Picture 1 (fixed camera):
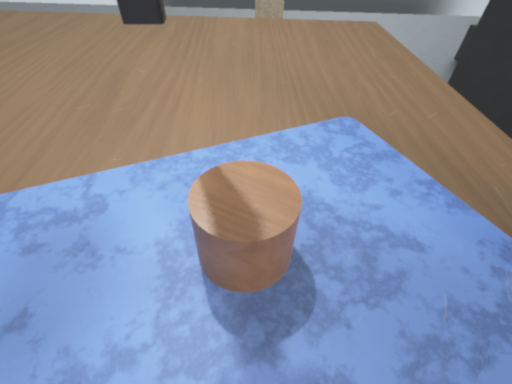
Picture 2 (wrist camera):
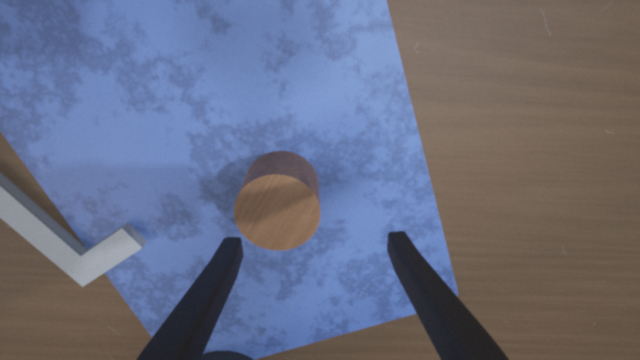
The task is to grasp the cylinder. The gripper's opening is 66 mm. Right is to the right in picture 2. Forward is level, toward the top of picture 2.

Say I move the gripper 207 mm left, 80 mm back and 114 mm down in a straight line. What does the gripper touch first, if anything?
Nothing
